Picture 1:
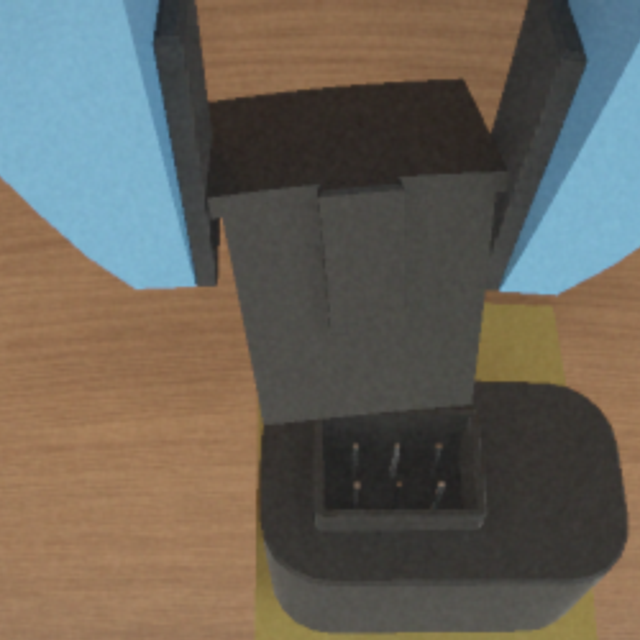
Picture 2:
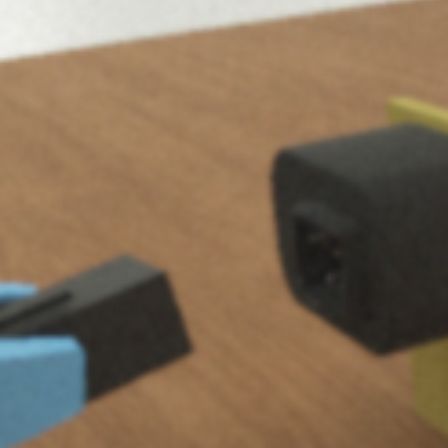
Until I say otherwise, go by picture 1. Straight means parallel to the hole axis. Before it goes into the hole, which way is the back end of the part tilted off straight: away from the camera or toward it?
The back end is tilted 10° away from the camera.
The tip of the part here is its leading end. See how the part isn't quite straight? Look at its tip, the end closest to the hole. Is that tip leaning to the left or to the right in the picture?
Right
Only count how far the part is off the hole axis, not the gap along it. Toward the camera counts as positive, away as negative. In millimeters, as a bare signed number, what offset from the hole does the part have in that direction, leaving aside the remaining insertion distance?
4
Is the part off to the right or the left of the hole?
It's off to the left.
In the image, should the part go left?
No
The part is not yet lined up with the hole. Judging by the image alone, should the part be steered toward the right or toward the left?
Toward the right
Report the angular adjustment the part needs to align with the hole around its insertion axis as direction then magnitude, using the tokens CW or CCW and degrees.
CW 5
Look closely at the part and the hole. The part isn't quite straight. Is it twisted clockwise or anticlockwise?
anticlockwise
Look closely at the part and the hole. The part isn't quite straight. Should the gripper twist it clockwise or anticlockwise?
clockwise
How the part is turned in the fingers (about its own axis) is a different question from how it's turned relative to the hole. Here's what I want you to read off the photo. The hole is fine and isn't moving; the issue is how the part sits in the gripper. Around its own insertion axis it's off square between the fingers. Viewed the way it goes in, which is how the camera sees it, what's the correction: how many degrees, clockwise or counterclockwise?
4 degrees clockwise
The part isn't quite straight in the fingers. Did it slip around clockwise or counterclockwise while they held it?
It slipped around counterclockwise, 4 degrees.
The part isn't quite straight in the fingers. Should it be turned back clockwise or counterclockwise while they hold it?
It should be turned back clockwise, 4 degrees.
